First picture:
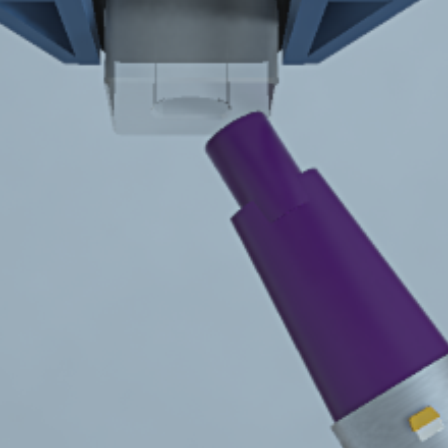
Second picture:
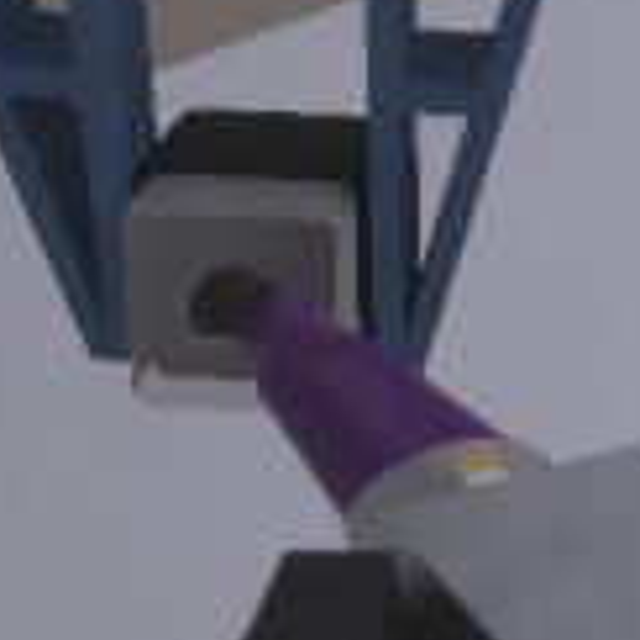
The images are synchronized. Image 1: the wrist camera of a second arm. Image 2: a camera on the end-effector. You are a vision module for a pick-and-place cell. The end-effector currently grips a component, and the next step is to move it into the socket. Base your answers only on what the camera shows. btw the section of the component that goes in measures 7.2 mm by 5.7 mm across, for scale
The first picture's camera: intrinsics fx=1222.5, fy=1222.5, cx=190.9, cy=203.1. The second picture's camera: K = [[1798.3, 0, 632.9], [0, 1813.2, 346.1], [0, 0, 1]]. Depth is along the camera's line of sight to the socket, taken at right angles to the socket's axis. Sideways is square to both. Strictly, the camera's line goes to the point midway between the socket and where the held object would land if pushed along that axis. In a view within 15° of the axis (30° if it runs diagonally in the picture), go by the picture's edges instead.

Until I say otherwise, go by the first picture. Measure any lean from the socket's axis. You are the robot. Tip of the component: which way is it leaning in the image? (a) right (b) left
b

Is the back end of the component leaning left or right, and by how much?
Right, 30°

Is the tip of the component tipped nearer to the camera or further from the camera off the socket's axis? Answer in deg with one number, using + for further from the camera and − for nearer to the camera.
-1
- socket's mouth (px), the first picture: (191, 111)
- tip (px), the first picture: (233, 130)
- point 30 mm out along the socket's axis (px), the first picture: (191, 408)
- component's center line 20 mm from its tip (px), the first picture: (338, 297)
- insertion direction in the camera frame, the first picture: [0.00, -0.96, 0.26]
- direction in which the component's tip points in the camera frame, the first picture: [-0.51, -0.83, 0.22]
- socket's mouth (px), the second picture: (233, 315)
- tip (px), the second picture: (285, 335)
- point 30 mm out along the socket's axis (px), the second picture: (135, 494)
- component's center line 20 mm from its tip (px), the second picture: (388, 439)
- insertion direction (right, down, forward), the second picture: [0.00, -0.39, 0.92]
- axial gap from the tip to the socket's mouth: 1.9 mm
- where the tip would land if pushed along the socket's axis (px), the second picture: (289, 326)
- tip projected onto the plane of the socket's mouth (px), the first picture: (233, 113)
